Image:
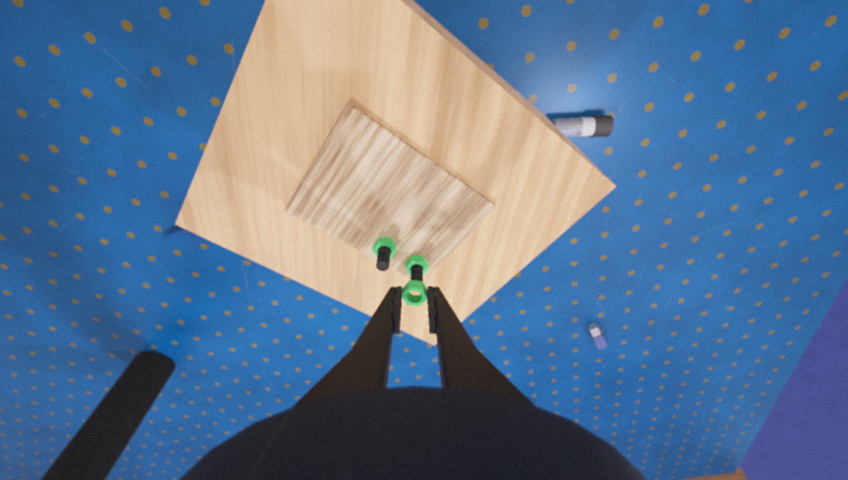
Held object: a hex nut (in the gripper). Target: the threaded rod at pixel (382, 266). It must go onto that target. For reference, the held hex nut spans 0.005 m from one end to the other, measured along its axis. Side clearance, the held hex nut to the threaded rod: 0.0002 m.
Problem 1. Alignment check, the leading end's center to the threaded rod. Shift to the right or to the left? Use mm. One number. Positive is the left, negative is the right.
+14.7
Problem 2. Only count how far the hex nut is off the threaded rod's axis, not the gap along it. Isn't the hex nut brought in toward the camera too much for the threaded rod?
No
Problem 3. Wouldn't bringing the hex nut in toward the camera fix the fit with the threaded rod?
Yes
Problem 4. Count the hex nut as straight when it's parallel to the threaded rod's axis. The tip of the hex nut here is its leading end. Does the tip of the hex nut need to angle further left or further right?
Further left
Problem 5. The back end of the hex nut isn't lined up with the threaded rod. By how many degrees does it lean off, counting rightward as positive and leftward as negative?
-6°
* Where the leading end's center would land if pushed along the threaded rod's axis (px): (415, 273)
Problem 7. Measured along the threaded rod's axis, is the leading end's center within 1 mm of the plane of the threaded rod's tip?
No
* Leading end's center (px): (415, 289)
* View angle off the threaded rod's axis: 40°
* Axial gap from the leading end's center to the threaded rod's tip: 10.2 mm
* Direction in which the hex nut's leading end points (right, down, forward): [0.09, -0.52, 0.85]
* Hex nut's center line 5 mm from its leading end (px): (414, 296)
